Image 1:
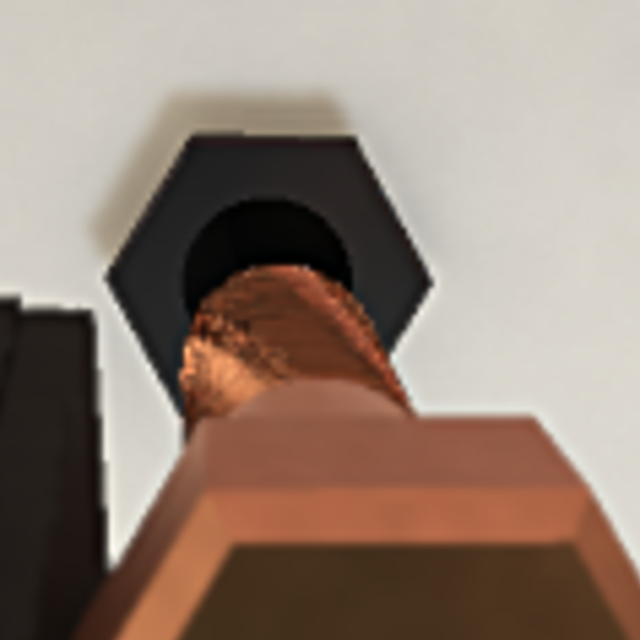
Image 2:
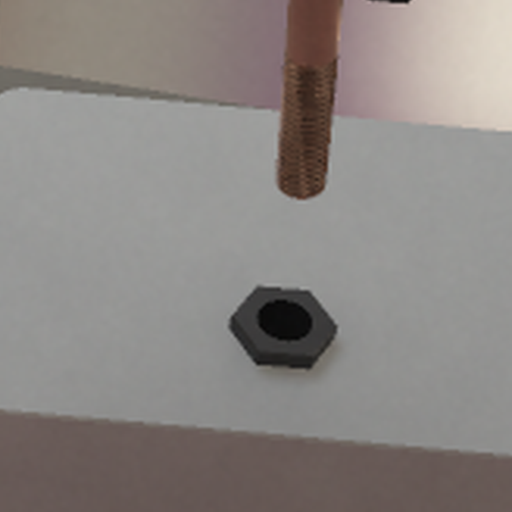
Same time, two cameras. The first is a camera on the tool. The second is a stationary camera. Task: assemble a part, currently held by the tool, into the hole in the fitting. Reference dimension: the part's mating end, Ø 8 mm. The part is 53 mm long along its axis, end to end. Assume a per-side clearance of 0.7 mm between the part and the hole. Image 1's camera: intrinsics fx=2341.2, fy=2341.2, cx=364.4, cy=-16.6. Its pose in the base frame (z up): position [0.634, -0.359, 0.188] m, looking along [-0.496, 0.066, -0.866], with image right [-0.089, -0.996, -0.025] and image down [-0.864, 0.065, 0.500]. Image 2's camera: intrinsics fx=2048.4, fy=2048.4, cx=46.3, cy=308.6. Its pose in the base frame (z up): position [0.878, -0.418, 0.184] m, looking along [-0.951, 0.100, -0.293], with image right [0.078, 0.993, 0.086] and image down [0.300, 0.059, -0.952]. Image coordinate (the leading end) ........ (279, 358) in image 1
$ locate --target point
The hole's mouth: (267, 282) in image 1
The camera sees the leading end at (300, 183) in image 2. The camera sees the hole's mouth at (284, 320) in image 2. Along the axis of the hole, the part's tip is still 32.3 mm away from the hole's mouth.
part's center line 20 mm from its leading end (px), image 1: (305, 461)
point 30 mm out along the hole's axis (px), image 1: (226, 377)
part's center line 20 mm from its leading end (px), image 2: (308, 84)
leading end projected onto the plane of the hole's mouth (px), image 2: (270, 324)
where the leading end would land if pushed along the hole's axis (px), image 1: (310, 261)
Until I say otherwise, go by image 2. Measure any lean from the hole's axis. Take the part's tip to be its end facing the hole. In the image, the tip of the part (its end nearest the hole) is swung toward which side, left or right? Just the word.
right
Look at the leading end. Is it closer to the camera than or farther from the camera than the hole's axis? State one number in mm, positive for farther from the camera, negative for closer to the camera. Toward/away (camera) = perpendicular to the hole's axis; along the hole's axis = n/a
-1.6
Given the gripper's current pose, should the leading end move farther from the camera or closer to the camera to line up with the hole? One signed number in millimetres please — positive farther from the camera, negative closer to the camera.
1.6
